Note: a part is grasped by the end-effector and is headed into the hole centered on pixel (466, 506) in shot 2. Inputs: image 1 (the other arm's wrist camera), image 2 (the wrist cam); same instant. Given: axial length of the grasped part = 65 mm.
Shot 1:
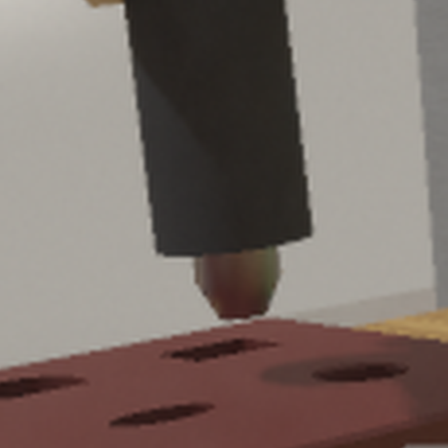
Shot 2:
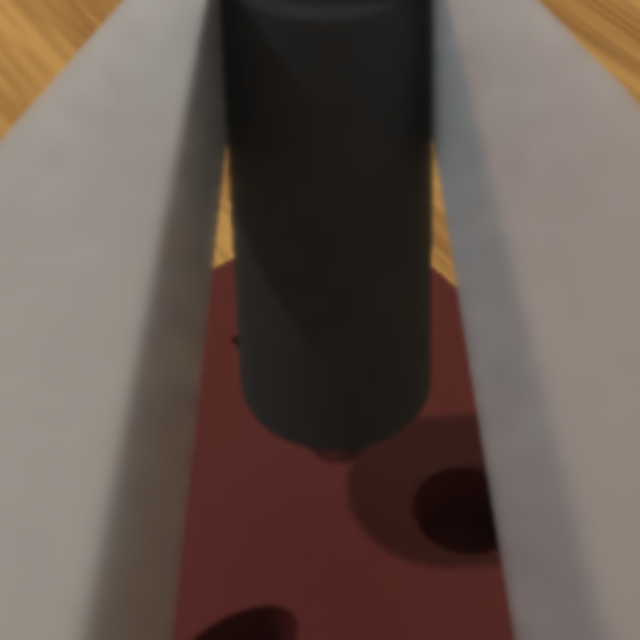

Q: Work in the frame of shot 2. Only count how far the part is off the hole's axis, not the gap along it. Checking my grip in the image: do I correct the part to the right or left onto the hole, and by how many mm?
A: Right, 11.0 mm
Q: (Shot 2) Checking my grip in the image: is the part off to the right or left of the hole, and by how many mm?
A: Left, 11.0 mm
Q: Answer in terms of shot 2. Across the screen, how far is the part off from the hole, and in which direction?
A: 11.0 mm to the left
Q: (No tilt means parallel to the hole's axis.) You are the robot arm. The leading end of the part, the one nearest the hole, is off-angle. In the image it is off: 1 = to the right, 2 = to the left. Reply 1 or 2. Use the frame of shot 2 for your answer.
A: 1
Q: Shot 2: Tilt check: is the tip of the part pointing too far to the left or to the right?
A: right
